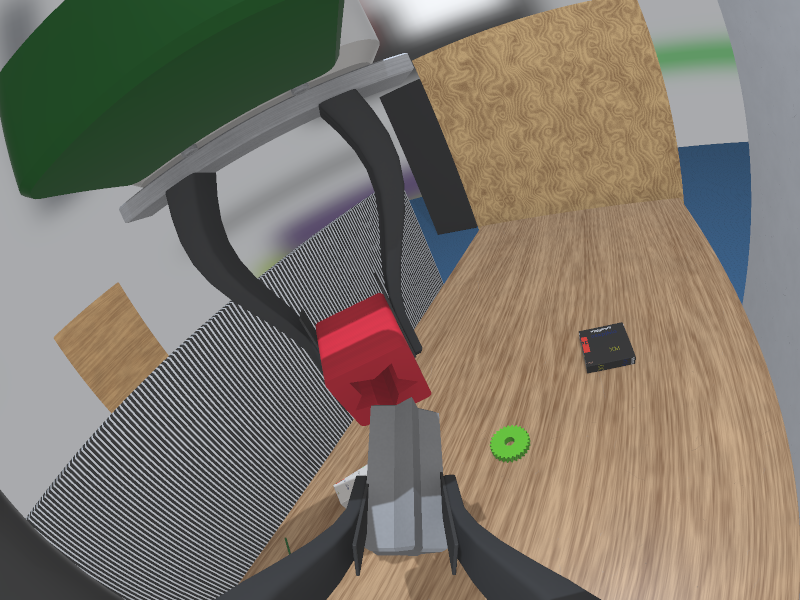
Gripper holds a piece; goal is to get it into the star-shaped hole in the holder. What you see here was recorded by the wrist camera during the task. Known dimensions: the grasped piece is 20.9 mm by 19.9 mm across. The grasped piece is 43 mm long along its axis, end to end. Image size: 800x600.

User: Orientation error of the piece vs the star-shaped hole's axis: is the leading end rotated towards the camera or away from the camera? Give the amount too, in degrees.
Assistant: Towards, 4°
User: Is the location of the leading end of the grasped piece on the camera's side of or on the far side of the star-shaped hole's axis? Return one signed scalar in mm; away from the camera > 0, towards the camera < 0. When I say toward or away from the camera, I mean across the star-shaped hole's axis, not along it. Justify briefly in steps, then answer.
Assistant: Leading end at [403, 412], star-shaped hole at [382, 390]
Gap along the axis ≈ 8.4 mm
Pushed straight in, it lands at [395, 393]
Its miss has a component of 6.7 px away from the camera
Scale that way ≈ 1.93 px/mm
Offset = 6.7 / 1.93 = 3.5 mm
Answer: 3.5
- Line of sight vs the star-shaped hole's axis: 51°
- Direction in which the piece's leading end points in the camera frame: [-0.01, -0.67, 0.74]
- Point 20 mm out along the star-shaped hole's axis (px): [400, 442]
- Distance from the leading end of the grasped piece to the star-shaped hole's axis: 5.0 mm
